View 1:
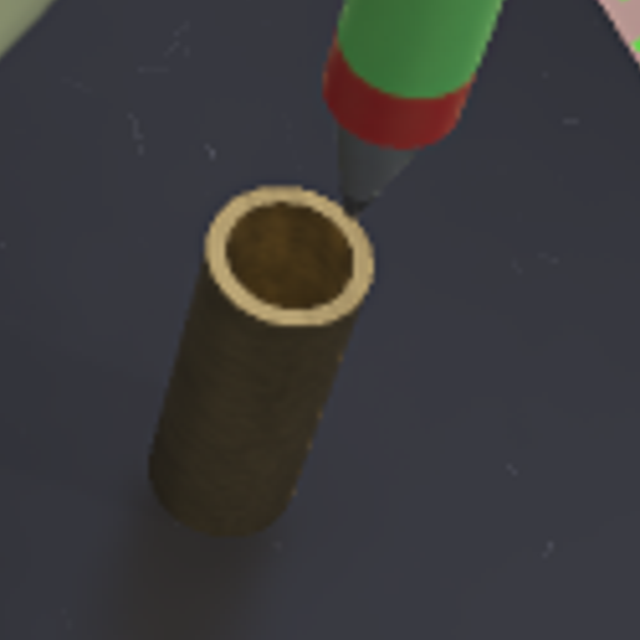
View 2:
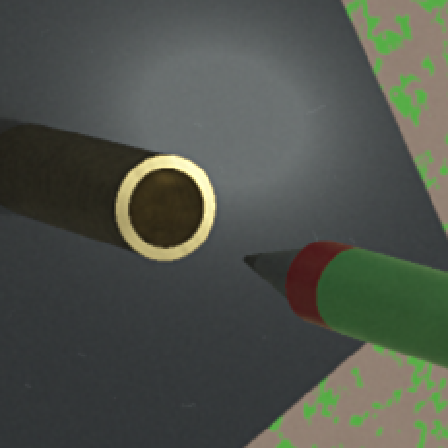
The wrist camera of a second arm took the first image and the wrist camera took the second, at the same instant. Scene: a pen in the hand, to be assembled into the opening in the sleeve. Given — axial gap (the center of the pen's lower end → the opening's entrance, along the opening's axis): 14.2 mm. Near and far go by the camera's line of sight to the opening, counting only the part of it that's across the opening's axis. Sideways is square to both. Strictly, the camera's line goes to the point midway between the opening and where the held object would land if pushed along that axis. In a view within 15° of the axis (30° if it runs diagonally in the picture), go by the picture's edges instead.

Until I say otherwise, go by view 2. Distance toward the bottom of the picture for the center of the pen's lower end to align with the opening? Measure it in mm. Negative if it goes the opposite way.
-3.6
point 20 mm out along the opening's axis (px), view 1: (333, 117)

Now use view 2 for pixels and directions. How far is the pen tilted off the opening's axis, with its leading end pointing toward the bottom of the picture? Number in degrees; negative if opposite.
0

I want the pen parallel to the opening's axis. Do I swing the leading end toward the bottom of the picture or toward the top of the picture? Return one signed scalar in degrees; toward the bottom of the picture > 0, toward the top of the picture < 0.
0

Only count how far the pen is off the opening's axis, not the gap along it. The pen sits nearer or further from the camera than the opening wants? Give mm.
Further, 4.4 mm.

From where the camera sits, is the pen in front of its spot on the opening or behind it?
behind
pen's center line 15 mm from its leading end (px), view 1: (388, 102)
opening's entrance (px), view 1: (289, 255)
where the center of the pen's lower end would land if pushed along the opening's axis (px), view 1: (318, 308)
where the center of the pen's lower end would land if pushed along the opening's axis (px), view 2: (188, 241)
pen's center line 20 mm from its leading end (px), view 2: (340, 287)
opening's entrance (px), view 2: (167, 208)
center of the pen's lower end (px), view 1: (350, 213)
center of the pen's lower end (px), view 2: (247, 259)
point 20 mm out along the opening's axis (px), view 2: (252, 232)

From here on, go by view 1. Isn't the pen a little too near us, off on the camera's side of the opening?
Yes

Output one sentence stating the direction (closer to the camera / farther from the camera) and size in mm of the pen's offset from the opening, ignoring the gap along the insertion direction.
The pen is 4.3 mm closer to the camera.
